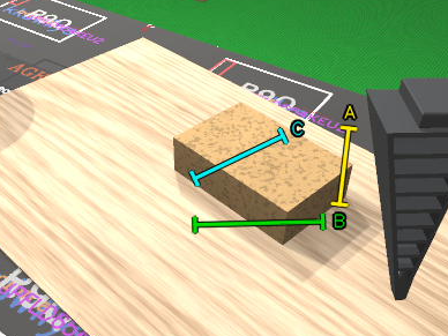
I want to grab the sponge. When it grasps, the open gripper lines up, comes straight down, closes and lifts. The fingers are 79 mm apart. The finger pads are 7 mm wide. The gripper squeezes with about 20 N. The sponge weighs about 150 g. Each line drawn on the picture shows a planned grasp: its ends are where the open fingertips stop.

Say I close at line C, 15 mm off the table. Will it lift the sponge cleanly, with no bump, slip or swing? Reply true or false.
true
